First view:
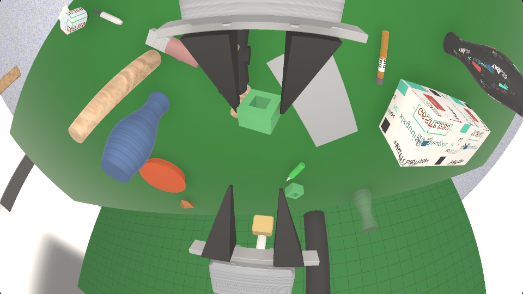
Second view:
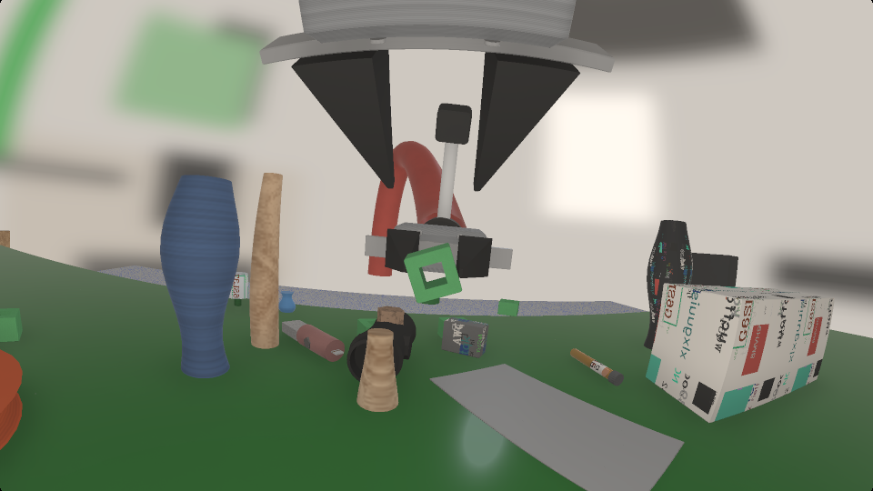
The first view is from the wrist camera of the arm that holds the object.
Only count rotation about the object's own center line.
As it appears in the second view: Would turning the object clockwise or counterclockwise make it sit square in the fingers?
Clockwise
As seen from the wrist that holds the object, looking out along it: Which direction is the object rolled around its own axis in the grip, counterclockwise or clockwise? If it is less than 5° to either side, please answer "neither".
Clockwise
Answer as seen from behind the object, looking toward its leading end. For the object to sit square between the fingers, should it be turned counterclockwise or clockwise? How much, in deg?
21° counterclockwise
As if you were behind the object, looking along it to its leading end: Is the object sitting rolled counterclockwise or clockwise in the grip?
Clockwise
